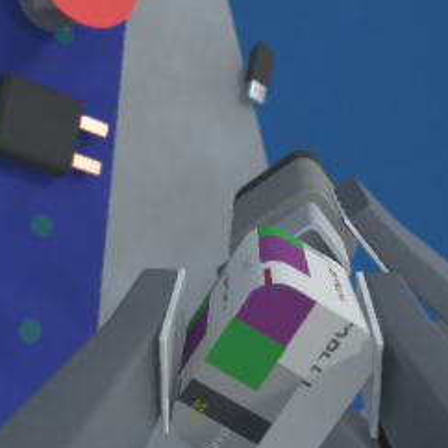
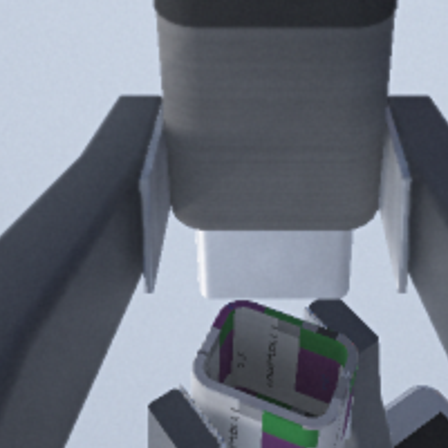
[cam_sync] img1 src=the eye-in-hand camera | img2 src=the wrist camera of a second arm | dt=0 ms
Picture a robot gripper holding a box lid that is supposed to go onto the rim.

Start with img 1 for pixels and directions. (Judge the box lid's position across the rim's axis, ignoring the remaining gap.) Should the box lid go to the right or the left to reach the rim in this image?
The right
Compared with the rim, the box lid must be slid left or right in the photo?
Right
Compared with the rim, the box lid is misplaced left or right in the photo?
Left
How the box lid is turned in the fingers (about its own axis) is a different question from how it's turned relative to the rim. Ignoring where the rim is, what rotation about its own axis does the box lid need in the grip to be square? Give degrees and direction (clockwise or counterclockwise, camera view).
31.8° counterclockwise
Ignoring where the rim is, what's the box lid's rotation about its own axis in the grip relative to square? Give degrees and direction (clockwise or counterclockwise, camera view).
31.8° clockwise
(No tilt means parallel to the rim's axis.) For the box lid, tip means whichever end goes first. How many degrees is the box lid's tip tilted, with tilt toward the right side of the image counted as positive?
-1.8°
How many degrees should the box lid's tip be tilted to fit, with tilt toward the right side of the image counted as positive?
1.8°
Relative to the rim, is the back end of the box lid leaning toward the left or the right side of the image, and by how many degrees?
Toward the right side, 1.8 degrees
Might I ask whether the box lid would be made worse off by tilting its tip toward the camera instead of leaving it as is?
No
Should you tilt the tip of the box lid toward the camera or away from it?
toward
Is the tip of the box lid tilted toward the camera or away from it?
away
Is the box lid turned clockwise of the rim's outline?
No.
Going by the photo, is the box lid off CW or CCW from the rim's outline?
It's off 21.8° CCW.
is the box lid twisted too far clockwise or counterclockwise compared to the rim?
counterclockwise
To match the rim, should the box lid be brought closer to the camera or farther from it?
Farther
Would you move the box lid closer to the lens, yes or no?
No
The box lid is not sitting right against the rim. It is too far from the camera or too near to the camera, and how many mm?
Too near to the camera, by 8 mm.
